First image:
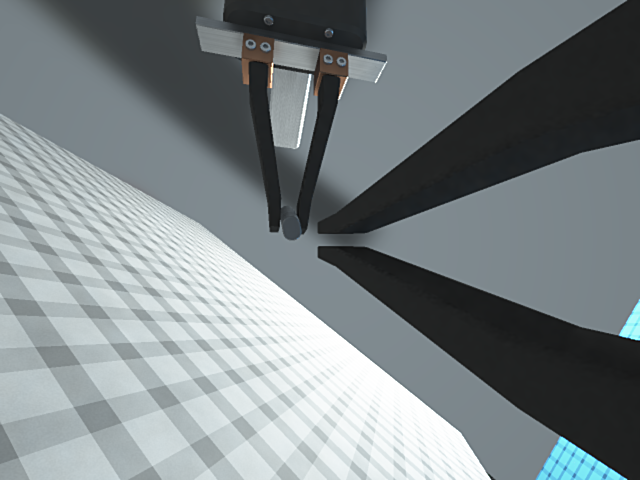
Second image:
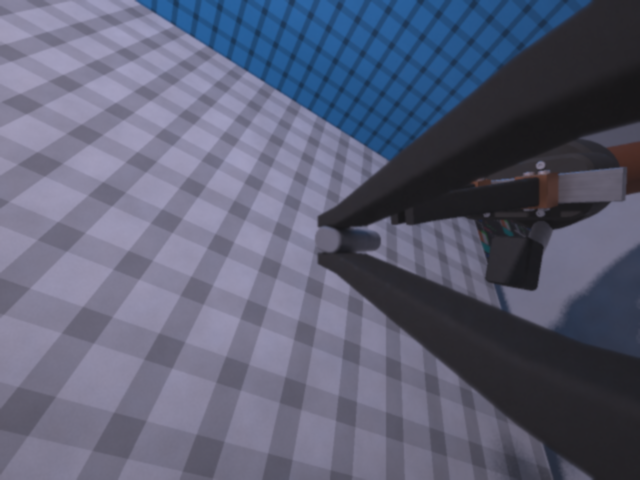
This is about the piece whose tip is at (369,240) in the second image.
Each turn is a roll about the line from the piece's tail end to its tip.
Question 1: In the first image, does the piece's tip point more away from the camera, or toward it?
Toward
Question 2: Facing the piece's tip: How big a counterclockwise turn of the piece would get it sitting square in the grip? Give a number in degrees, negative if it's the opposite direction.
-15
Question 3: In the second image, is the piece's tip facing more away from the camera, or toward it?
Away
